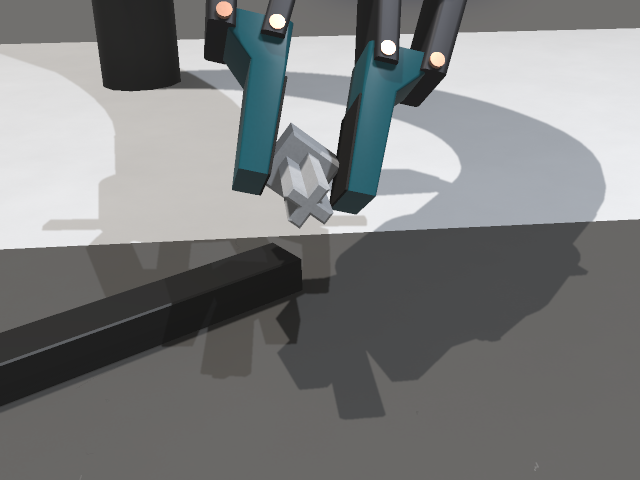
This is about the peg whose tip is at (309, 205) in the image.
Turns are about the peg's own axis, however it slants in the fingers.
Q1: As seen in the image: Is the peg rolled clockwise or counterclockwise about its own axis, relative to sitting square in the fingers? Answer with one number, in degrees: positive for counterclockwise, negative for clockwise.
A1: -24
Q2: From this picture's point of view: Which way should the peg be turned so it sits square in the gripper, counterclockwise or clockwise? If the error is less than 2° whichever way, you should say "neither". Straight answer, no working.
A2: Counterclockwise
